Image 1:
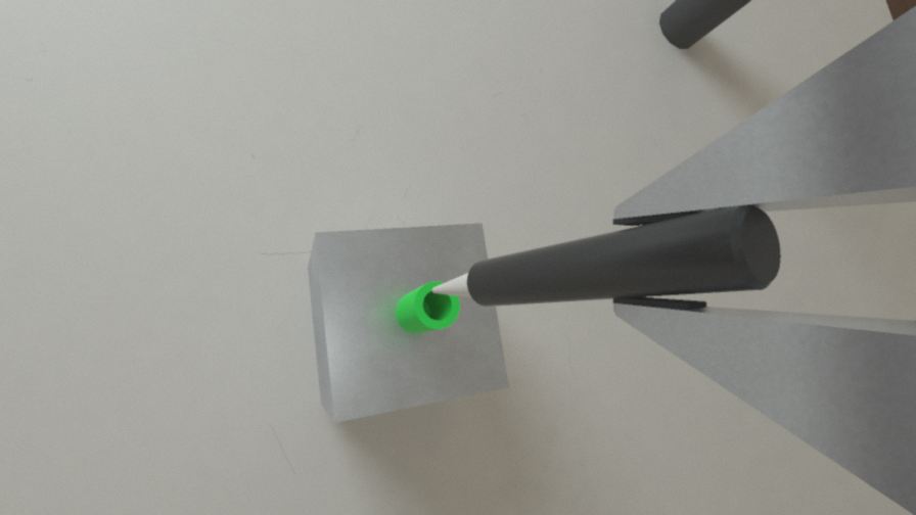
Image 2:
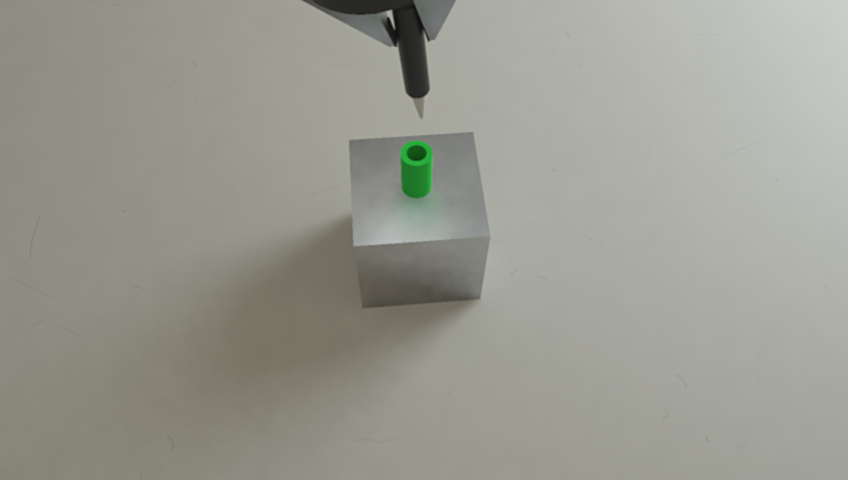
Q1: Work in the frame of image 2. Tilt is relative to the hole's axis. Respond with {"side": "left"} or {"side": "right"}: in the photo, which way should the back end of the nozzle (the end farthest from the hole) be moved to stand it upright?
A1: {"side": "right"}

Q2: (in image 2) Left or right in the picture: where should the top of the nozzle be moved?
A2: Right

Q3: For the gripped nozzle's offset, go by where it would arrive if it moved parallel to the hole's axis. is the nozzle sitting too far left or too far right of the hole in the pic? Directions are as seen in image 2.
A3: too far right

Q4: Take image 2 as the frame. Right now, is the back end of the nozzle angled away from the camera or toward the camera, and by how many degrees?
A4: Toward the camera, 11 degrees

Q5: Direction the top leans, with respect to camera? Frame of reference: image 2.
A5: Toward the camera.

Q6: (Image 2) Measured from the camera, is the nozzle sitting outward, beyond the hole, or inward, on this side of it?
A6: Outward

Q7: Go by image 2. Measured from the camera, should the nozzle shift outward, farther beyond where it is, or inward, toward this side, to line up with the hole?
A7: Inward

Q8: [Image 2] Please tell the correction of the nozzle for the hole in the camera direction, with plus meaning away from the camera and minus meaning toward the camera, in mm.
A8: -8.1 mm
